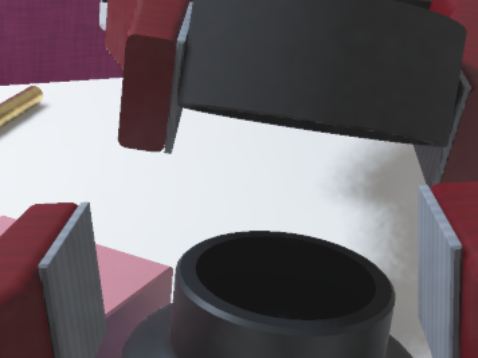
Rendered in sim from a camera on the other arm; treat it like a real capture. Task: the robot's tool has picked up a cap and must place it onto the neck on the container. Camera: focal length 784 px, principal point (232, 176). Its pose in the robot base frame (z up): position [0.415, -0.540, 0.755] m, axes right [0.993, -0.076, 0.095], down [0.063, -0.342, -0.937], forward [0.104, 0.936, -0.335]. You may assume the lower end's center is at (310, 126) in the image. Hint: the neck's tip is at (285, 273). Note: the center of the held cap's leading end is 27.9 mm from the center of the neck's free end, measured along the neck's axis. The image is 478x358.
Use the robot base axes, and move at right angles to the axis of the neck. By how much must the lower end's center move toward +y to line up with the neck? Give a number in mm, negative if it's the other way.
-0.2
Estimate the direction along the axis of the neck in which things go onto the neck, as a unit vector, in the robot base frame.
[0.00, 0.00, -1.00]
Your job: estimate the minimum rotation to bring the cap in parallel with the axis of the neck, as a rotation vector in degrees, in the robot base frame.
[17, -5, 0]
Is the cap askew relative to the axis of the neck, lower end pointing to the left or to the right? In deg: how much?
1° left
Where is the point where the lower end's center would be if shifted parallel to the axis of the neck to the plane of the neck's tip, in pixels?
(290, 273)
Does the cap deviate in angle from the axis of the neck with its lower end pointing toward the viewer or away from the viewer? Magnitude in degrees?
17° toward
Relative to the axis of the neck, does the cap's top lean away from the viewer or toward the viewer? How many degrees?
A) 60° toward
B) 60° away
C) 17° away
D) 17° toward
C
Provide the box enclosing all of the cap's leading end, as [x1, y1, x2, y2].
[178, 105, 447, 147]
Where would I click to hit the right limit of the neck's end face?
(391, 288)
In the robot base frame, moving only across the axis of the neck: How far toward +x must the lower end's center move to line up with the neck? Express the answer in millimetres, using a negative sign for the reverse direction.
-1.0
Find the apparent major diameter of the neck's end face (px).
212
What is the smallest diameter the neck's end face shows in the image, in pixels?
95
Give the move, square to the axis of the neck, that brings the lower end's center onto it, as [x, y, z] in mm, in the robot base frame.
[-1.0, -0.2, 0.0]
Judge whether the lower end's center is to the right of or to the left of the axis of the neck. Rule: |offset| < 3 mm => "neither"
neither
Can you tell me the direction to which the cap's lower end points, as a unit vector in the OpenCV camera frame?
[-0.15, 0.99, 0.04]
